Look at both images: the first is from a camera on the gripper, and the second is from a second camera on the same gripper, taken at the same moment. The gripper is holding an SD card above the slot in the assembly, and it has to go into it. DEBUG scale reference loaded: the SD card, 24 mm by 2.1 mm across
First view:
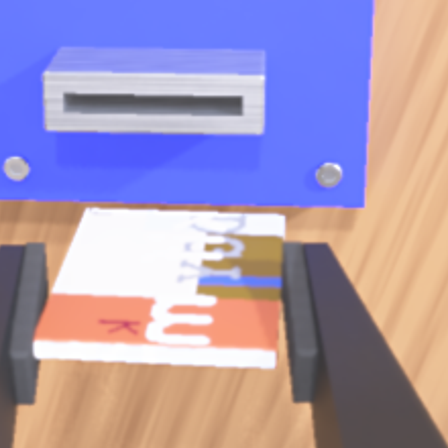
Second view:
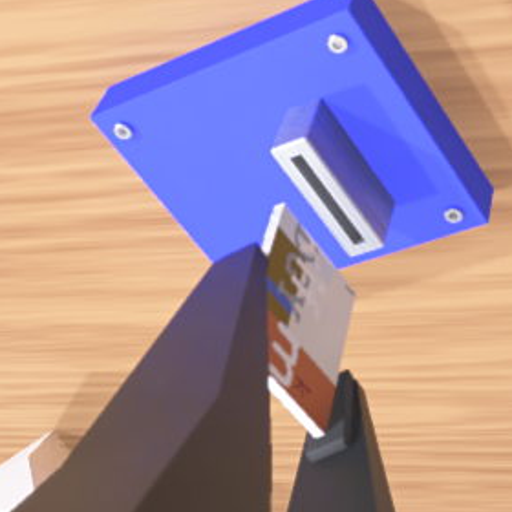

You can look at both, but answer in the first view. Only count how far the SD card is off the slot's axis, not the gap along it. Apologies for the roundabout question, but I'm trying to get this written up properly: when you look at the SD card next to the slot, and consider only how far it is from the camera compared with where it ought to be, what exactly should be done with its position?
Move it closer to the camera

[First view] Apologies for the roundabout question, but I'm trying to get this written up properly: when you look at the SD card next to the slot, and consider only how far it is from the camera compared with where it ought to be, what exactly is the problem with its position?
It's too far from the camera

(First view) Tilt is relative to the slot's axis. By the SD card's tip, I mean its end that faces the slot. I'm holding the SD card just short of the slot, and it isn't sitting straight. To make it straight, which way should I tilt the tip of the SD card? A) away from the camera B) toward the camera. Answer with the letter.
A

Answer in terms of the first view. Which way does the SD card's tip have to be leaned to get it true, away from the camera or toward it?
Away

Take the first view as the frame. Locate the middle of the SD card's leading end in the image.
(185, 219)

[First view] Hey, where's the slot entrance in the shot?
(152, 104)

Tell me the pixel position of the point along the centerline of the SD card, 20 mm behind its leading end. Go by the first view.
(167, 296)

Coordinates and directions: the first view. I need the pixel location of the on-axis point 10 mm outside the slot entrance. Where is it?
(145, 127)

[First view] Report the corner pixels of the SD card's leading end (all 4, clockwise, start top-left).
(87, 208), (284, 214), (283, 230), (87, 223)

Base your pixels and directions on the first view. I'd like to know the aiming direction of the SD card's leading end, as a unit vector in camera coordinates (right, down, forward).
[0.10, -0.36, 0.93]

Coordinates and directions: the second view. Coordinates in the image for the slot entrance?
(328, 201)

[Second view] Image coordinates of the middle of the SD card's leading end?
(316, 250)

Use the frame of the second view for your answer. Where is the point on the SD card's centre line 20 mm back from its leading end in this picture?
(294, 334)

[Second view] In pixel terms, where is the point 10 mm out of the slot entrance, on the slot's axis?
(317, 234)

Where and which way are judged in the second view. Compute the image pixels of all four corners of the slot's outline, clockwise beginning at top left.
(288, 158), (301, 153), (366, 241), (354, 245)

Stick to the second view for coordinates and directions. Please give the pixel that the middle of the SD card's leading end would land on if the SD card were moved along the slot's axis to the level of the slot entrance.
(343, 168)

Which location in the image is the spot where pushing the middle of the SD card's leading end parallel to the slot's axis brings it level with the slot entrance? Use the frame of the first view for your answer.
(196, 155)
